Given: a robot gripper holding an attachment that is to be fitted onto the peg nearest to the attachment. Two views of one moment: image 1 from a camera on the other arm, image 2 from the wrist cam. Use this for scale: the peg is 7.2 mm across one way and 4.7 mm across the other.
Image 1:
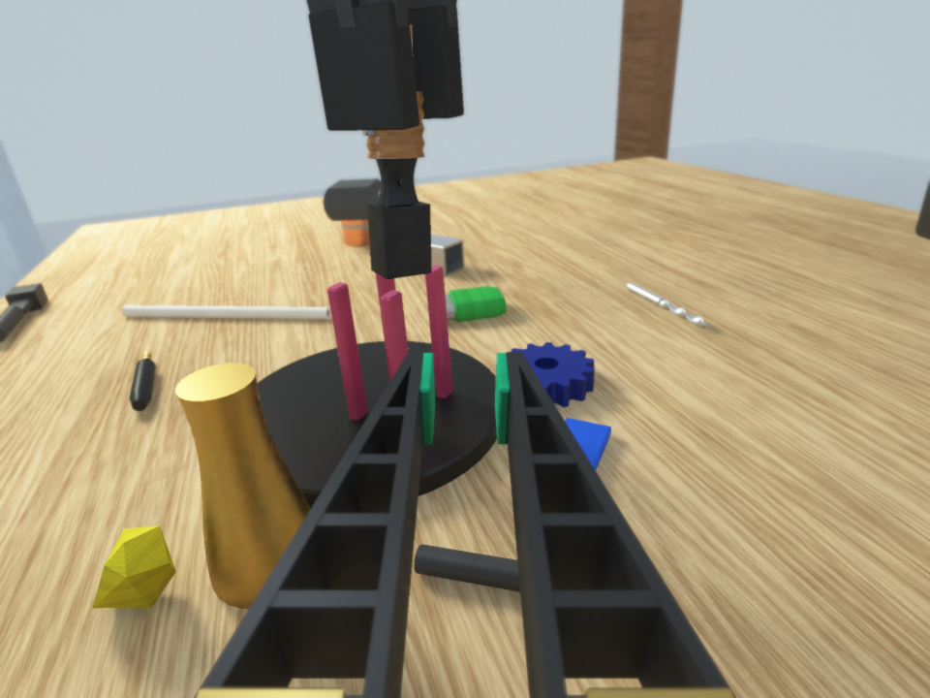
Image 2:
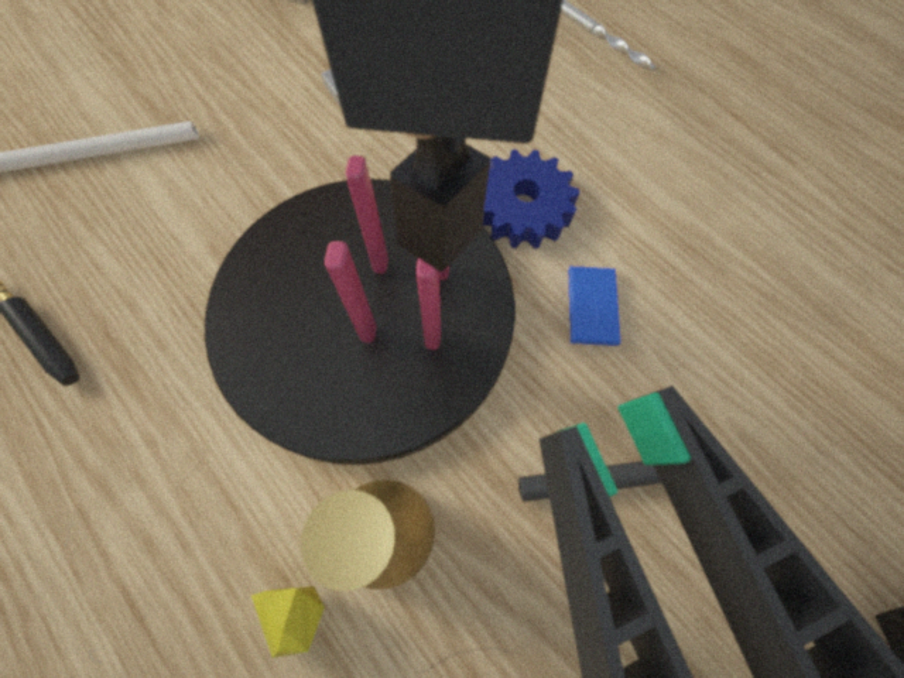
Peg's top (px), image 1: x=390, y=293
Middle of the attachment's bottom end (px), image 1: x=401, y=271
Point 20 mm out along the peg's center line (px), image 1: x=383, y=230
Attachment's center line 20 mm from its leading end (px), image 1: x=398, y=205
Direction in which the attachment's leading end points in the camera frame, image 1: [0.00, 0.93, 0.37]
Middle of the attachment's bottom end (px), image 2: x=439, y=236
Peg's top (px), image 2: x=427, y=262
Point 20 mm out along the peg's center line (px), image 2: x=423, y=210
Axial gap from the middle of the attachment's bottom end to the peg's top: 6 mm
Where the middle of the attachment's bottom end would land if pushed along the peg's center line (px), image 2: x=440, y=252
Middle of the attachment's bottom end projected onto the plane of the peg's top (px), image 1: x=403, y=291
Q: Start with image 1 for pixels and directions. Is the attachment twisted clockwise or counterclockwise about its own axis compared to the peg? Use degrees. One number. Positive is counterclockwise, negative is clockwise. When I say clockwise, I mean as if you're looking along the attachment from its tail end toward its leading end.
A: -31
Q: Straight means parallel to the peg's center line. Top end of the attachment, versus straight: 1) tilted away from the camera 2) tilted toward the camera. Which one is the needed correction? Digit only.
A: 2
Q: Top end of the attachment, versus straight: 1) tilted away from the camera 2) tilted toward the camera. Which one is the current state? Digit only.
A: 1
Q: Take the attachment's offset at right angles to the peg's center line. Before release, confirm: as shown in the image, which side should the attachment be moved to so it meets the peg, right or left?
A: Left
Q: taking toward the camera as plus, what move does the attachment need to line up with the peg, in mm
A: +1 mm
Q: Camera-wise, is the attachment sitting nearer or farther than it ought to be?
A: farther
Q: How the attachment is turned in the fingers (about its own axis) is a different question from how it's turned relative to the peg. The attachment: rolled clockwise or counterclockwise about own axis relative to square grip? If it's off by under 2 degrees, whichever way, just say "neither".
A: Clockwise
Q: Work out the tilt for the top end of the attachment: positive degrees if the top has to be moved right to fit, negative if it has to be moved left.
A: -4°
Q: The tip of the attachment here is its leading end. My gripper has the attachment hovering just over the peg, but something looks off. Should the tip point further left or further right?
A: Further right.
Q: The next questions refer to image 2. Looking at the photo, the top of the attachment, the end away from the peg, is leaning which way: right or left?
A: right
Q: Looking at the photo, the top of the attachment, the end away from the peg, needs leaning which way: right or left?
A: left
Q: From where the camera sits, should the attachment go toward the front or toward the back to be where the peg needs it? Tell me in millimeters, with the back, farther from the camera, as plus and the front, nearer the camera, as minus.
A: -3 mm
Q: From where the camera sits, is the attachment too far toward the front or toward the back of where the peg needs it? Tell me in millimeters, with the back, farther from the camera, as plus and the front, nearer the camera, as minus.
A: +3 mm
